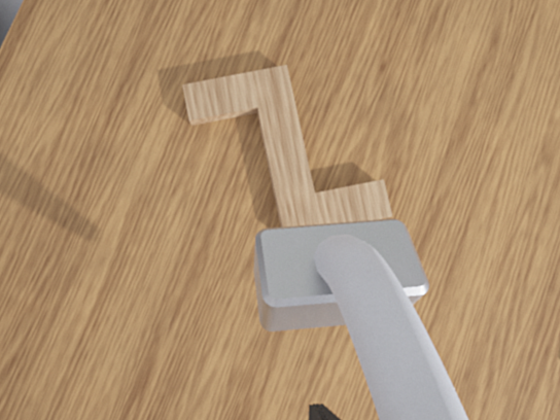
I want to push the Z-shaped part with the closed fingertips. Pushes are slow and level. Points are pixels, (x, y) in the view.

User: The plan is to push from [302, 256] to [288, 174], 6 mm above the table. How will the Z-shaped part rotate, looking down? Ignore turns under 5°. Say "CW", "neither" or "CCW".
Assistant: neither

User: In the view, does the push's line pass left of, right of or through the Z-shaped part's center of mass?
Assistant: Through it

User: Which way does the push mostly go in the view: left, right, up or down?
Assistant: up
